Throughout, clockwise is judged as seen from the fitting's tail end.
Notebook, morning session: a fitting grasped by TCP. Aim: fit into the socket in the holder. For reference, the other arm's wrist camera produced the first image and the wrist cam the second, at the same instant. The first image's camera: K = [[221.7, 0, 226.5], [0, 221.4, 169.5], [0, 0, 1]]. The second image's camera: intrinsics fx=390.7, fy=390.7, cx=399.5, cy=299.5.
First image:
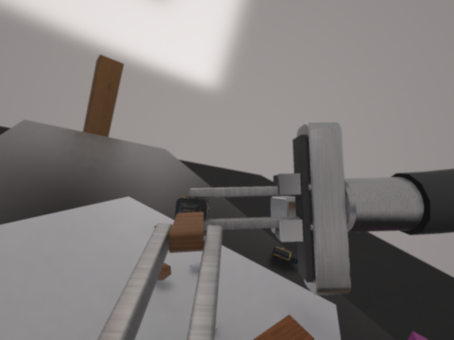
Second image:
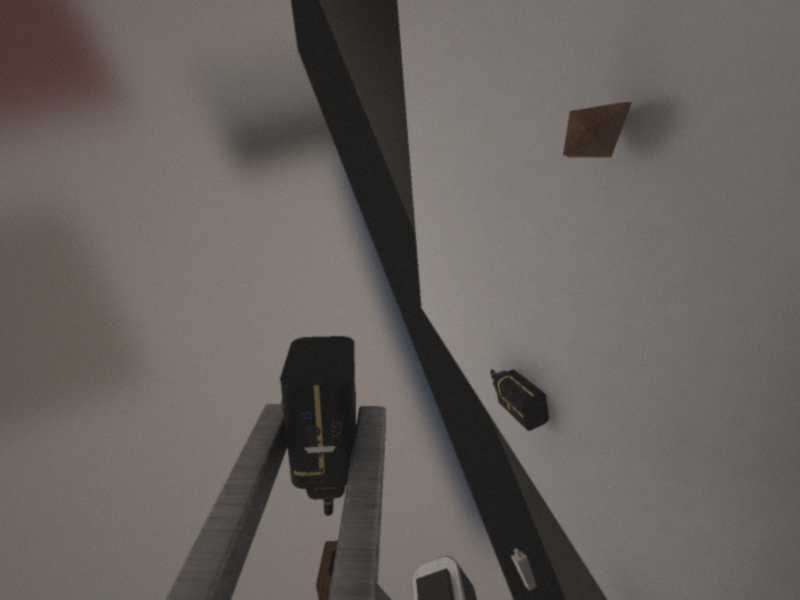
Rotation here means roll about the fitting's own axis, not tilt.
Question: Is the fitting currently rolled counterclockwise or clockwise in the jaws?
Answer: Counterclockwise

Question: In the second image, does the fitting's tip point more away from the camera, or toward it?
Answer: Away
